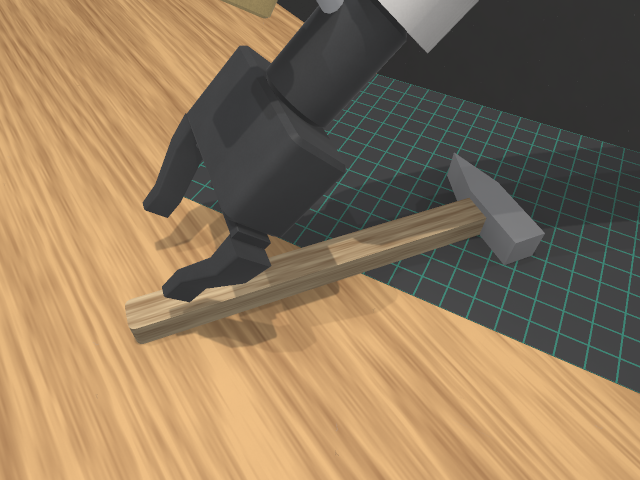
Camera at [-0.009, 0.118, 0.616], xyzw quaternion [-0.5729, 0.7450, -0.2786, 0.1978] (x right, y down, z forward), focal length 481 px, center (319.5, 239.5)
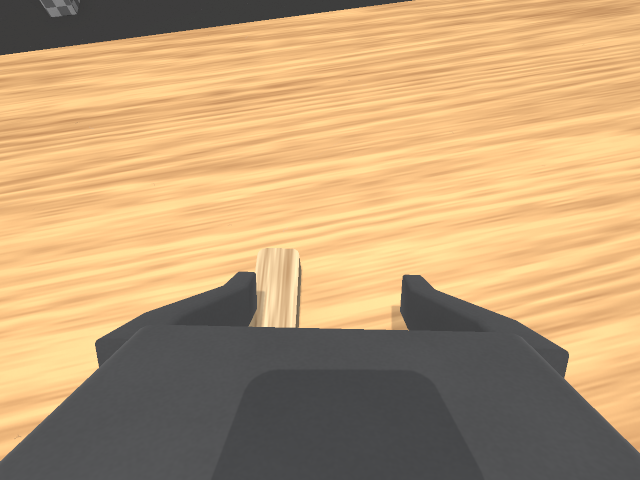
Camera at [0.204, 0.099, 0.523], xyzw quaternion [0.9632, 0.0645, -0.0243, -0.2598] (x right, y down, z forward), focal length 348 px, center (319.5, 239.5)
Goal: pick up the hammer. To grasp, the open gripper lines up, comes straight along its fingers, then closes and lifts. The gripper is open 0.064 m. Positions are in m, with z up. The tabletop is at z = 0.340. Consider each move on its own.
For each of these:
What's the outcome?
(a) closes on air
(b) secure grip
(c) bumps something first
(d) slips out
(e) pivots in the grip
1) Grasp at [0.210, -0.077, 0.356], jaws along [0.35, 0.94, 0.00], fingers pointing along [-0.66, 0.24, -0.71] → b
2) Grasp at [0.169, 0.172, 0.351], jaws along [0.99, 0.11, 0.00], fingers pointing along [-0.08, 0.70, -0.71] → e
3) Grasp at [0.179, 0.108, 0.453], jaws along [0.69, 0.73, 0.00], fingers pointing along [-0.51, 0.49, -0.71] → a
